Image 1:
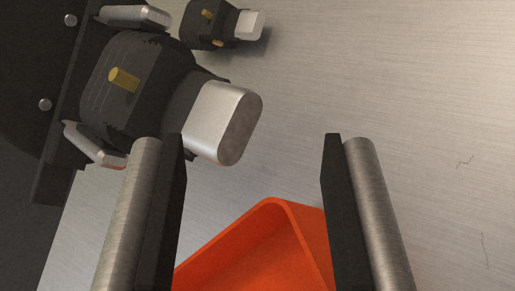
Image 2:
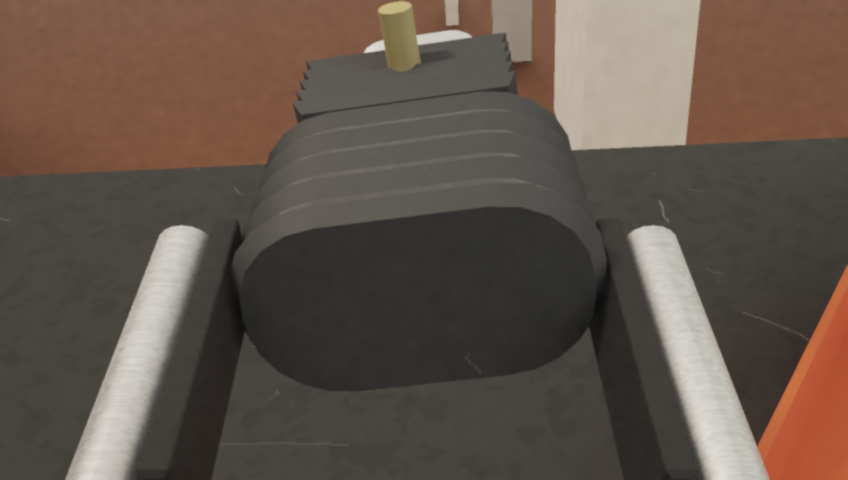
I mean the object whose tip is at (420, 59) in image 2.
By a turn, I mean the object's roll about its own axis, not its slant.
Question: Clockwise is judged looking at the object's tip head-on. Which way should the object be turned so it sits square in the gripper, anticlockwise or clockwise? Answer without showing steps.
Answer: anticlockwise
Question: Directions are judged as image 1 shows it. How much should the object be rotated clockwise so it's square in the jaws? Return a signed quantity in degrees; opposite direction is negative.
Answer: -8.7
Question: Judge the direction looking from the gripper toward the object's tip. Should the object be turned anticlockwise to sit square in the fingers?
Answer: no
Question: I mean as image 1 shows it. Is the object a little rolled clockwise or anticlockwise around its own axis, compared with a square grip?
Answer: clockwise
